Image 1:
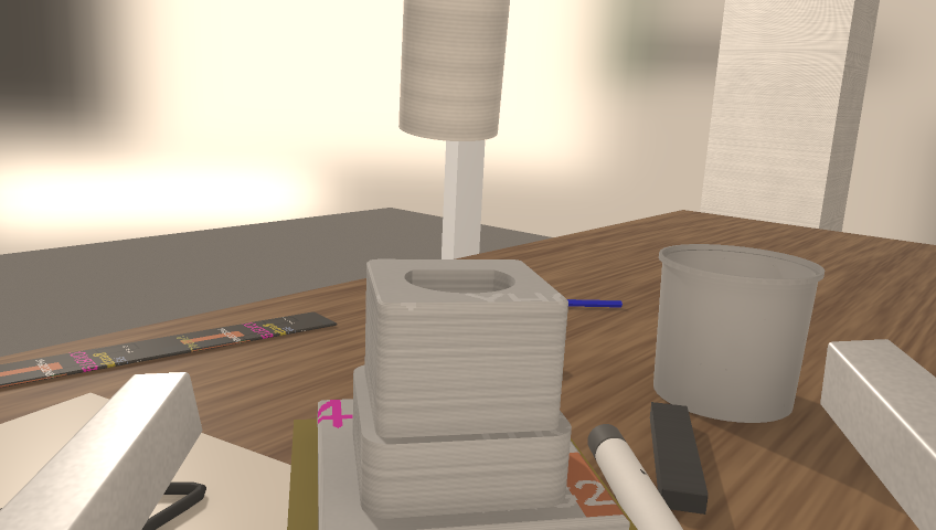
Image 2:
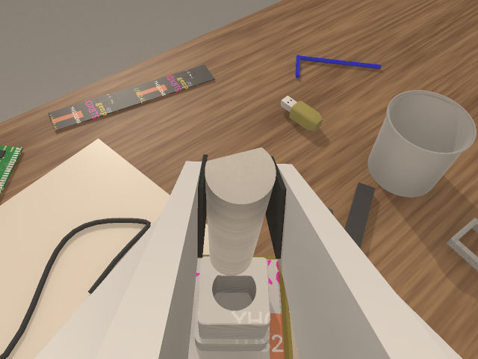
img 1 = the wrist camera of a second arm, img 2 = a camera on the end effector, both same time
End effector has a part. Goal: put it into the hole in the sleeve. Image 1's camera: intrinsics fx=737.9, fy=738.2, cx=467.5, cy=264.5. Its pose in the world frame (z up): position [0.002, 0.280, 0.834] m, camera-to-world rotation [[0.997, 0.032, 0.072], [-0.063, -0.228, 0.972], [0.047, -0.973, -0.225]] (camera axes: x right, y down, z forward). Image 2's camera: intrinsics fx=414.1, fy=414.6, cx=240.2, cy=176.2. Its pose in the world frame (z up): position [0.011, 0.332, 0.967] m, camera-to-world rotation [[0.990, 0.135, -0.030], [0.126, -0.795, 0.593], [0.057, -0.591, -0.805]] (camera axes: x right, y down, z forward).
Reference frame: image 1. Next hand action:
Tilt the part's back end 10 degrees further from the camera, pivoting on its tip. Roll it 17 degrees clockwise, as seen from its back end. Shift the part 0.0029 m to the right and 0.0034 m nearer to the camera. Then slide it straight in.
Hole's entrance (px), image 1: (460,278)
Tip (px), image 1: (448,129)
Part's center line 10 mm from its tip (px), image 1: (452,64)
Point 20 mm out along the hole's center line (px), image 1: (465,153)
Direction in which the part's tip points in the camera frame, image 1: [-0.08, 0.92, 0.39]
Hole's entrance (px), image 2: (234,288)
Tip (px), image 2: (231,254)
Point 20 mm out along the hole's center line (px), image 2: (236,268)
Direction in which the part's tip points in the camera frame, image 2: [-0.05, 0.44, 0.90]
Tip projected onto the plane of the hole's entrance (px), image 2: (228,279)
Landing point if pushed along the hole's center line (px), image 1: (442,272)
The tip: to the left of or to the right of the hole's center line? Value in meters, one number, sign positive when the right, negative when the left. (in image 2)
-0.0026
